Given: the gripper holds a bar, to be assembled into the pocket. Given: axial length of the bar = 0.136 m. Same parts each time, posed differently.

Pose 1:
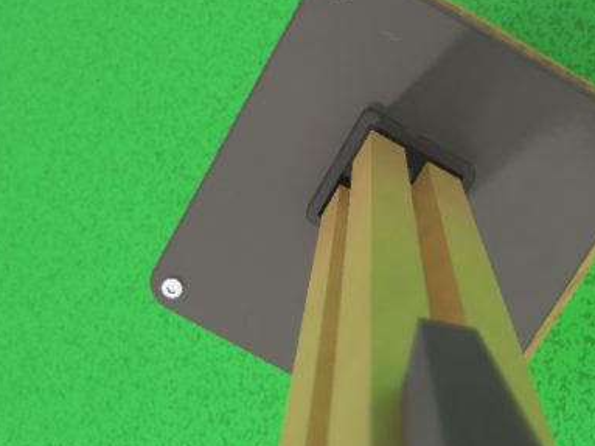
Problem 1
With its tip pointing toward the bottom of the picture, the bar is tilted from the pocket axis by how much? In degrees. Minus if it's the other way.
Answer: 0

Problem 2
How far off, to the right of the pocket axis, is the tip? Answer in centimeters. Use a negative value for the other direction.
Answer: -0.01

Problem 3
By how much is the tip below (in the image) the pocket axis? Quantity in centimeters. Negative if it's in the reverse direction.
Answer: -0.05

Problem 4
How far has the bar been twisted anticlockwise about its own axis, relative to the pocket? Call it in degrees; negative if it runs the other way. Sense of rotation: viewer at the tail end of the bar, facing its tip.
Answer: 0

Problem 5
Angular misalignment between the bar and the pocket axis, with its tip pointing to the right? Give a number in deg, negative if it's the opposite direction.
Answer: 0

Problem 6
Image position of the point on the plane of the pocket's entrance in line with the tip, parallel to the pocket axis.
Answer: [390, 193]

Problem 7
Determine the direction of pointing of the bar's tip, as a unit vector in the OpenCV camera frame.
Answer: [0.02, -0.23, 0.97]

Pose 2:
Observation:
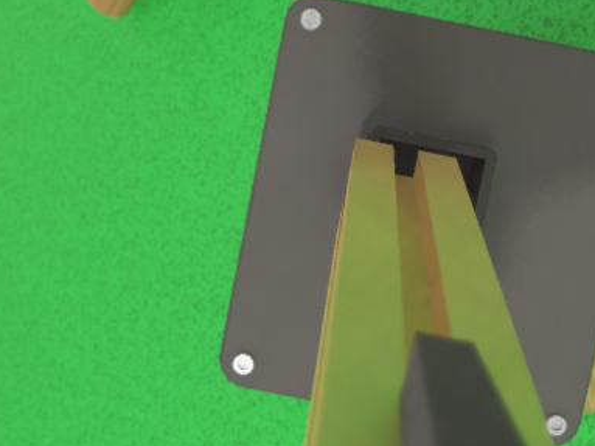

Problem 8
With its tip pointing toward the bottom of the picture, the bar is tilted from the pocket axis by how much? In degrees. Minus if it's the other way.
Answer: -9

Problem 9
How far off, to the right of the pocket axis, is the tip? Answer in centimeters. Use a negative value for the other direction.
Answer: -0.56

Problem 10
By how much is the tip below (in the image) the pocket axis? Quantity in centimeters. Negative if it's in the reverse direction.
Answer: -0.13

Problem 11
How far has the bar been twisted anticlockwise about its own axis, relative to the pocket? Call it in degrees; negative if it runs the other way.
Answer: 0

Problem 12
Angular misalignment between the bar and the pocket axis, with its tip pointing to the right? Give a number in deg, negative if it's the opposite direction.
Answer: 2

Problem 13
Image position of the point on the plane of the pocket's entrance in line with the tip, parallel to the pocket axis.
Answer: [394, 194]

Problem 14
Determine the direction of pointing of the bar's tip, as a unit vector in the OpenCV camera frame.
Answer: [0.03, -0.23, 0.97]

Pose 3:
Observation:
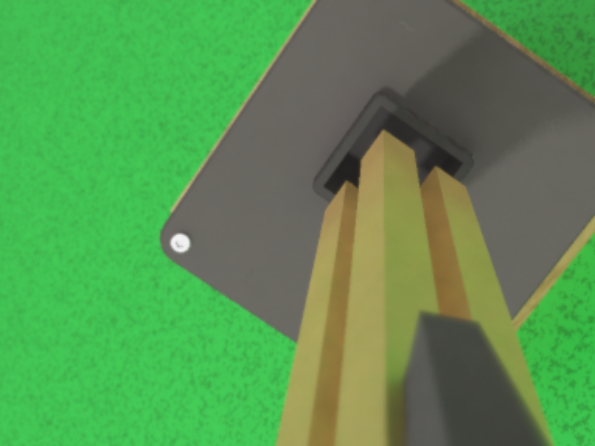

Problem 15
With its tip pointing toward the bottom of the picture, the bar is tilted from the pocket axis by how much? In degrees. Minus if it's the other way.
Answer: 0

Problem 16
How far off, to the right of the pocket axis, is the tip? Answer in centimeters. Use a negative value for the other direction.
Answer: 0.03

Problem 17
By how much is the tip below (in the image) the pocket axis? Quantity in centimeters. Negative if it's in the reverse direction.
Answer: 0.04

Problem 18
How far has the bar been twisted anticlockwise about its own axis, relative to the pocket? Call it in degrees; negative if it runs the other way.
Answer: 0

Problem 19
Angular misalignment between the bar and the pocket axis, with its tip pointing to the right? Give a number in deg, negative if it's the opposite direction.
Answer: 0

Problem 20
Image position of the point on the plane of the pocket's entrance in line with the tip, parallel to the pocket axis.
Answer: [394, 176]

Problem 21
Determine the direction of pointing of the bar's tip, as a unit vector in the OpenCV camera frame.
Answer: [0.03, -0.23, 0.97]

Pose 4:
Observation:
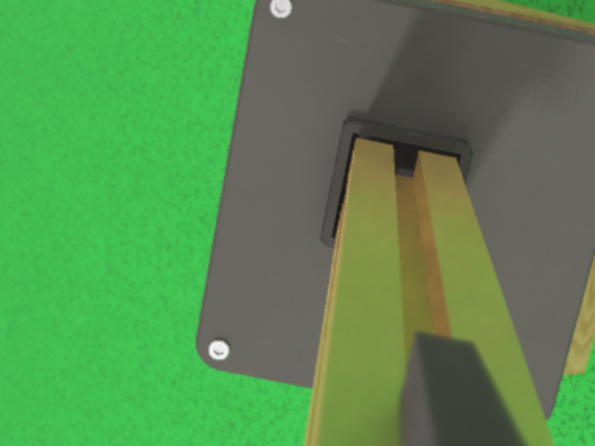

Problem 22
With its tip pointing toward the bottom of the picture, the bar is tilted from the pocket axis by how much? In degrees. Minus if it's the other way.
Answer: 0

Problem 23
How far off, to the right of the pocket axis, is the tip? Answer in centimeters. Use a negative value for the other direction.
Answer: 0.00

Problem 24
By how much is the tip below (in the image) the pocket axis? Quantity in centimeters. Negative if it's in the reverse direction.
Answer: 0.00

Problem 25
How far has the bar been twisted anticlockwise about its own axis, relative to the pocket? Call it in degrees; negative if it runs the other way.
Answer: 0

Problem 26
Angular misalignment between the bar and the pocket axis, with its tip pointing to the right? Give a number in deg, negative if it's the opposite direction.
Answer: 0

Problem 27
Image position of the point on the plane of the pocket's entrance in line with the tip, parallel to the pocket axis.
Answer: [395, 196]

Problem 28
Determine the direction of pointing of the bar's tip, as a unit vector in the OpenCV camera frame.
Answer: [0.03, -0.23, 0.97]

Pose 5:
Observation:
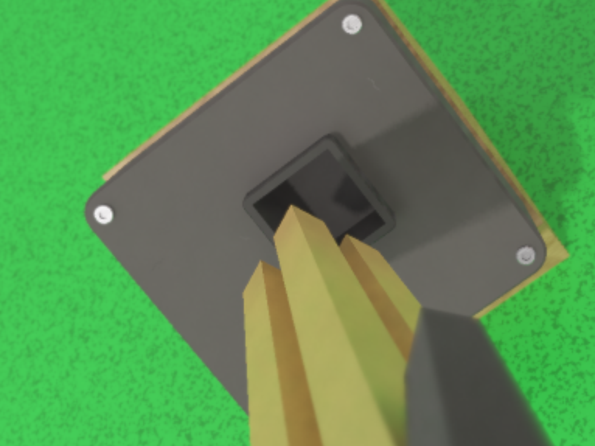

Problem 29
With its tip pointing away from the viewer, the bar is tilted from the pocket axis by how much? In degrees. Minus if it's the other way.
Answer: 8

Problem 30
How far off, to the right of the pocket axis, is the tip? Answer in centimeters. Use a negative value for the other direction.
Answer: 0.10

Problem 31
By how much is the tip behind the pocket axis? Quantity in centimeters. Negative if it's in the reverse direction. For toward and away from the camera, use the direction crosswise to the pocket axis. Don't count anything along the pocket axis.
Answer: 0.38

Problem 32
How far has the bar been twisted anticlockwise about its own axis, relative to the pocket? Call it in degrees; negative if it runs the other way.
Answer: 23

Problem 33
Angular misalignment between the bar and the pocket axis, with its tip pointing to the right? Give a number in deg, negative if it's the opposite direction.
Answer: -6

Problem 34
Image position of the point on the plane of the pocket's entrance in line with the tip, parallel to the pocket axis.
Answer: [319, 230]

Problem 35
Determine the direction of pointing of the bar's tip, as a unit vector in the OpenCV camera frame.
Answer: [-0.11, -0.11, 0.99]

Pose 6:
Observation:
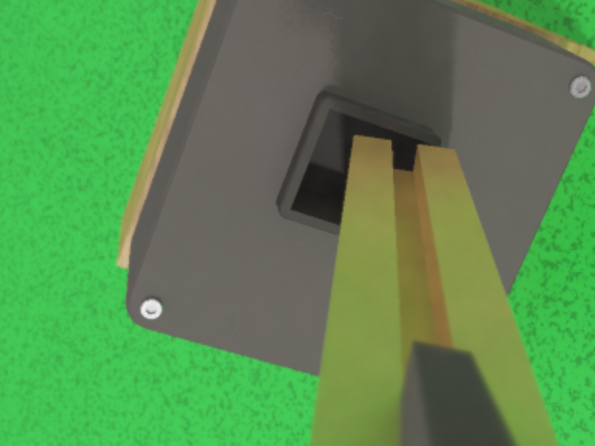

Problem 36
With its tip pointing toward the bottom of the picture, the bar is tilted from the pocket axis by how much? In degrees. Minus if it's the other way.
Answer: 5

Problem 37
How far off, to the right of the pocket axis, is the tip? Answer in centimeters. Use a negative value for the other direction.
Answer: 0.68

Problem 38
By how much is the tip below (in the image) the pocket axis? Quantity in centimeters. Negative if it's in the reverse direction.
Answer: 0.25

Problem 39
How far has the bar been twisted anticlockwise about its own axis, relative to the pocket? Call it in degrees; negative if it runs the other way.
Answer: 13

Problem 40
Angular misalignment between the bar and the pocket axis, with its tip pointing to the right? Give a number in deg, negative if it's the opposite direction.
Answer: 11

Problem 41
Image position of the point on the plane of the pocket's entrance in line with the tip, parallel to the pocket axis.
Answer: [393, 187]

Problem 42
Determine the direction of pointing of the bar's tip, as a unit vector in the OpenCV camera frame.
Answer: [0.03, -0.23, 0.97]

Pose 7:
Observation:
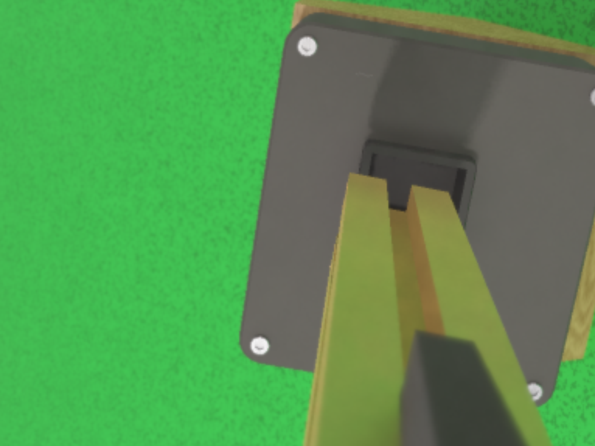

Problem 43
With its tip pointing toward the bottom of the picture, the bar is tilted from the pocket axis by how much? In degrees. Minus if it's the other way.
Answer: 3

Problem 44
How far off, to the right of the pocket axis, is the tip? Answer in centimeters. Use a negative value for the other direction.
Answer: -0.53

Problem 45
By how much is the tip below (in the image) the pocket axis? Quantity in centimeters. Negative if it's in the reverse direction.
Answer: -0.28

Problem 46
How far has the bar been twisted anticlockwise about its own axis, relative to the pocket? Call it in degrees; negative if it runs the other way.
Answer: -2

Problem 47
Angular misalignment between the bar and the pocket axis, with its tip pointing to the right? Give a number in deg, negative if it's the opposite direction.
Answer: -1

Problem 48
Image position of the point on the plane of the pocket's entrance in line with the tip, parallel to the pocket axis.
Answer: [387, 195]

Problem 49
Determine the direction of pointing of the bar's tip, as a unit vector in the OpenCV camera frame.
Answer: [0.02, -0.17, 0.98]

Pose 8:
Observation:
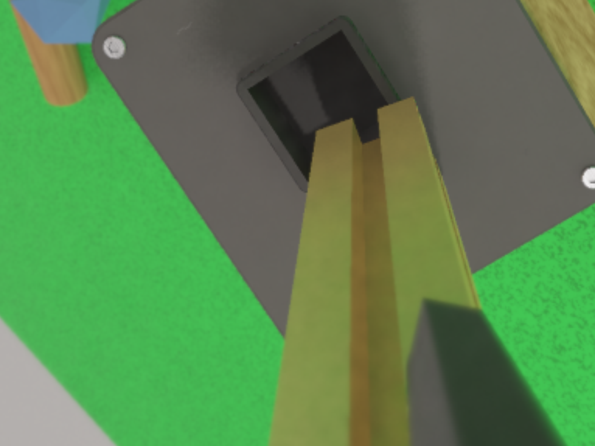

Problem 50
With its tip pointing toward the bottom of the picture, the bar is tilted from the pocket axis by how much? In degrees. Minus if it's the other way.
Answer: -3

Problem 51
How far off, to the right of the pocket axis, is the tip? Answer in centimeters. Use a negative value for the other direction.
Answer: 1.14

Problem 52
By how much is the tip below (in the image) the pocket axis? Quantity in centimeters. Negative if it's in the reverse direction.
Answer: 1.04

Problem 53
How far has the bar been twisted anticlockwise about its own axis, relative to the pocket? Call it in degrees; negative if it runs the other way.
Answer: -12

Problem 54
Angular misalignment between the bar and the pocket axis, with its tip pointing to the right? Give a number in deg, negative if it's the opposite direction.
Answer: -1

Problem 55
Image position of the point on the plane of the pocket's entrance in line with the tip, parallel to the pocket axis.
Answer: [382, 159]

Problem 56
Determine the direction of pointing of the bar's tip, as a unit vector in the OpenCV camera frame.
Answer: [0.00, -0.28, 0.96]
